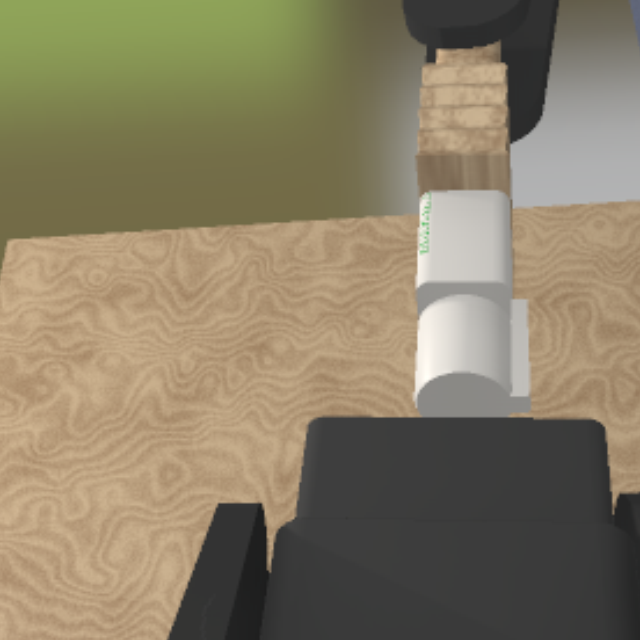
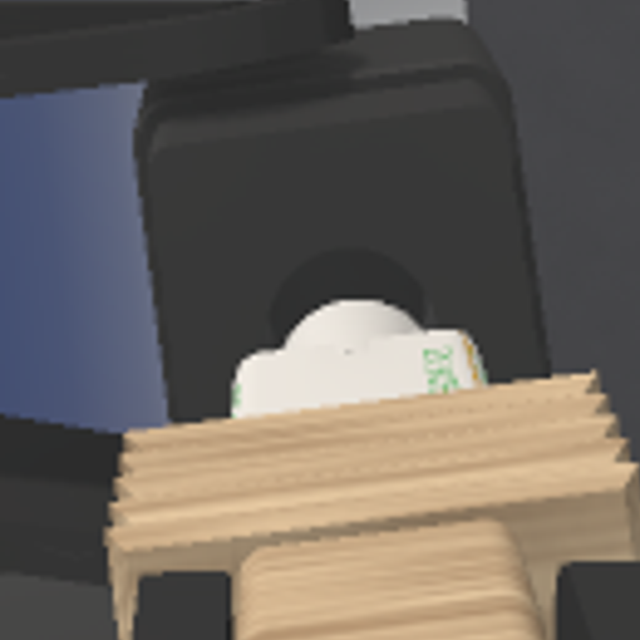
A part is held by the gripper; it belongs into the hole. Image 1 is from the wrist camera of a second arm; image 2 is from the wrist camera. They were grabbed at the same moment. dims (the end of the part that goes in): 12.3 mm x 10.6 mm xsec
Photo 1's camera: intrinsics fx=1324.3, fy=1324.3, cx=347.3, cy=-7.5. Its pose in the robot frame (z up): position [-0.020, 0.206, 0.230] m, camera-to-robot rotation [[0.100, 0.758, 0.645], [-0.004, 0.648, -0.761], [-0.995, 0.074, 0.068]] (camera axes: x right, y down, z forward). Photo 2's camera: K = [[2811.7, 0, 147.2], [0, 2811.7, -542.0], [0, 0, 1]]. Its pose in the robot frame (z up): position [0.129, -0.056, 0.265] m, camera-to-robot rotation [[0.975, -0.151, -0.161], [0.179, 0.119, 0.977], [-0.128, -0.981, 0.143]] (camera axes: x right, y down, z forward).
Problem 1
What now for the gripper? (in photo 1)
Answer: It's lined up and straight, so push it straight in.
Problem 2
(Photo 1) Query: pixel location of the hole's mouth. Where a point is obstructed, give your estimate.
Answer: (460,500)
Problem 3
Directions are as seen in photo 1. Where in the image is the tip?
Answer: (463,404)
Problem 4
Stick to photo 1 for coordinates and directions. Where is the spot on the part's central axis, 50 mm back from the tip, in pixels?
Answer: (469,110)
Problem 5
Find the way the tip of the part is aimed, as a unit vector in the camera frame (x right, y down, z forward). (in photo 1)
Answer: [-0.09, 0.55, -0.83]
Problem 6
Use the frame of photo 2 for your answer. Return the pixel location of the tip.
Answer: (359,382)
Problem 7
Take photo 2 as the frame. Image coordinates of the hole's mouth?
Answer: (351,334)
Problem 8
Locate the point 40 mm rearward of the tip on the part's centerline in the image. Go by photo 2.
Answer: (384,593)
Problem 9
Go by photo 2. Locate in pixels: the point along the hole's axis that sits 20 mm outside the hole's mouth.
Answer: (362,413)
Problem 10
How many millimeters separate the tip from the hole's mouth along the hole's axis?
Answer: 11.9 mm
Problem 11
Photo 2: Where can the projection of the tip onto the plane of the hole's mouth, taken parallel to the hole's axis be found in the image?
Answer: (352,337)
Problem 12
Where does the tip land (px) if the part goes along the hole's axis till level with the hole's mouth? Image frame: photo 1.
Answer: (462,501)
